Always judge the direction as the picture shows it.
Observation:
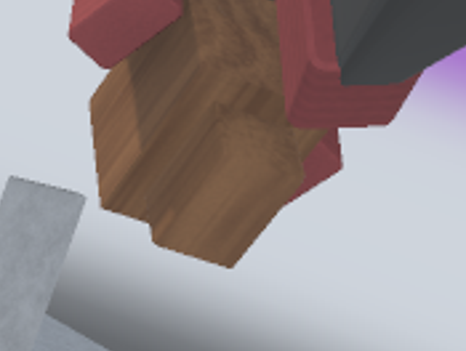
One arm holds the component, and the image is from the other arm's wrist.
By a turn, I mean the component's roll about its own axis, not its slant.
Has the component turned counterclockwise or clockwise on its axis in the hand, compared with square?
Counterclockwise
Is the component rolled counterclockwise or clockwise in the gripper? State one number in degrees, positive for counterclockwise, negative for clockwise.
18.9
